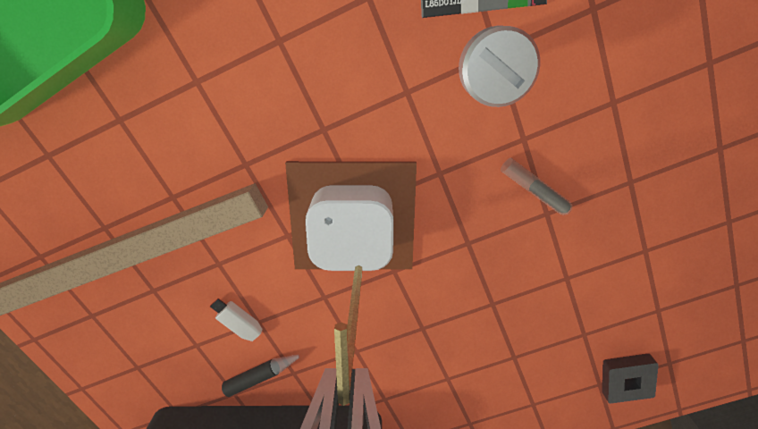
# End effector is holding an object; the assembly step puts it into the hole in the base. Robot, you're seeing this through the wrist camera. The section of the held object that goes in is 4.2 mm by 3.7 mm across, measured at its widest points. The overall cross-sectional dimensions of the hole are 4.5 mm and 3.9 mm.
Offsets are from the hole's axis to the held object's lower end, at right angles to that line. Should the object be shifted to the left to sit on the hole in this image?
Yes
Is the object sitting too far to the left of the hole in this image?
No
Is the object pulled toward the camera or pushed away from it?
pushed
